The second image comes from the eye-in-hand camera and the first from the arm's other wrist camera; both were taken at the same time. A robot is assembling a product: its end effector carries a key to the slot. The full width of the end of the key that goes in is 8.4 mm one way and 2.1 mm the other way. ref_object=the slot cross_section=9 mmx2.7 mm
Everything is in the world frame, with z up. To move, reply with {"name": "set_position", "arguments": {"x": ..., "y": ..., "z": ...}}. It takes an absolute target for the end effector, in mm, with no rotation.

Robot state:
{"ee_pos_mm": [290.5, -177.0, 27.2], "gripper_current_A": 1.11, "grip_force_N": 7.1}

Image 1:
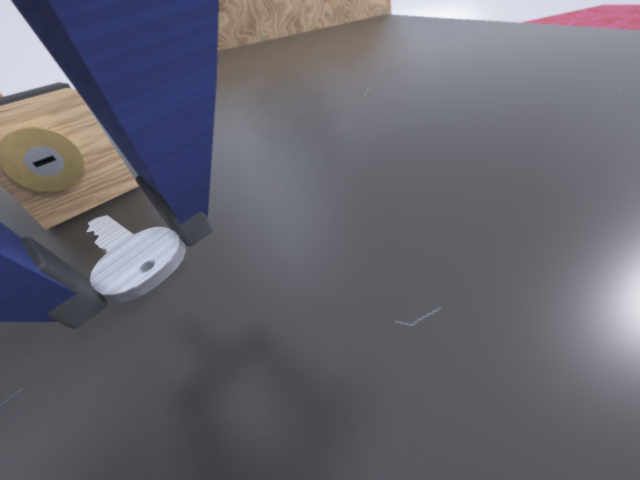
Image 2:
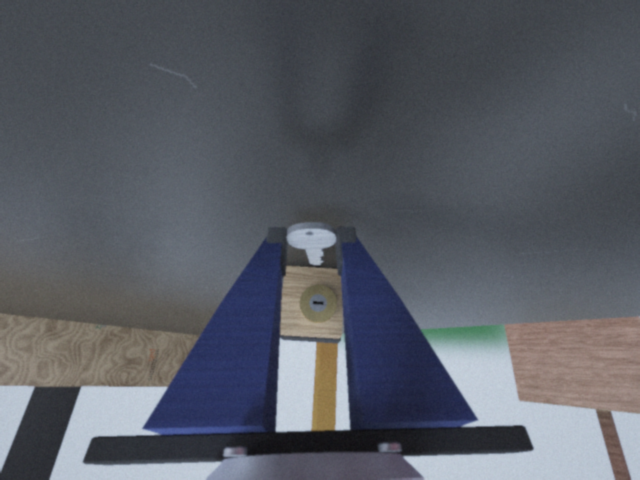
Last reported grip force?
7.1 N
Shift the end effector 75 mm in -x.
{"name": "set_position", "arguments": {"x": 215.5, "y": -177.0, "z": 27.2}}
